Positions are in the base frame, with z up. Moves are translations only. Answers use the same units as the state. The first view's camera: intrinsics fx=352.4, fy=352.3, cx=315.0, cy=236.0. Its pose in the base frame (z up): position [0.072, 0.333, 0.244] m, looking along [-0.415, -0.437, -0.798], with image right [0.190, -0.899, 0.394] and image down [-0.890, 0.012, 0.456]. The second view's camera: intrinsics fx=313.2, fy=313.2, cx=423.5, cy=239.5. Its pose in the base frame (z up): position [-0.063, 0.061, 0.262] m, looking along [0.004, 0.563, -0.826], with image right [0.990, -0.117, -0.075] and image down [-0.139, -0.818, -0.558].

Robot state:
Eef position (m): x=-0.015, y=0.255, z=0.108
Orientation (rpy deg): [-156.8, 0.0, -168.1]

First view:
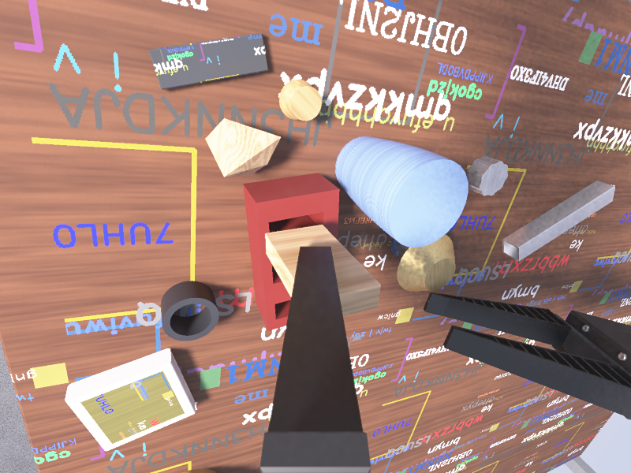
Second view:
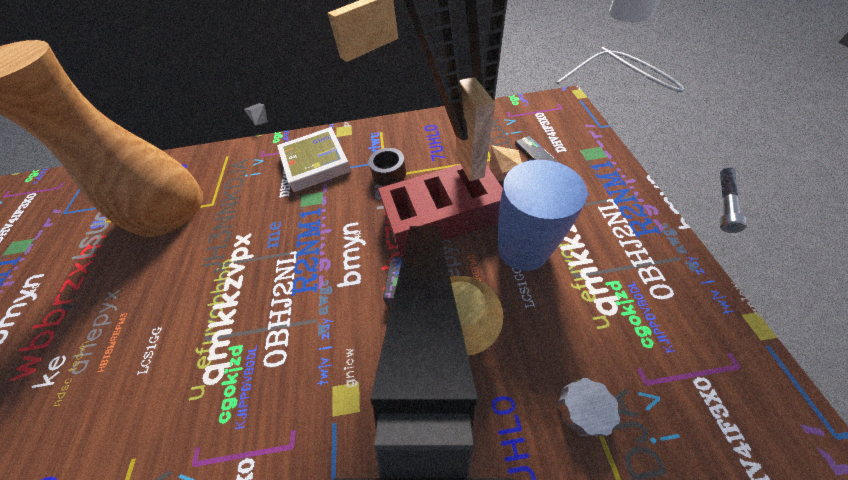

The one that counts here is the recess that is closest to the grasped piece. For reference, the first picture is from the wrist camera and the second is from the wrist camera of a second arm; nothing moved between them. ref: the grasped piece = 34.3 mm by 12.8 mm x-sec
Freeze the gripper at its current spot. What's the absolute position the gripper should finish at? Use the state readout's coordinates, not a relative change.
x=-0.015, y=0.255, z=0.108

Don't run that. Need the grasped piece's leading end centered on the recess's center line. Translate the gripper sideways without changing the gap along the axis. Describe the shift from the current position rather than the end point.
x=0.001, y=-0.006, z=0.000
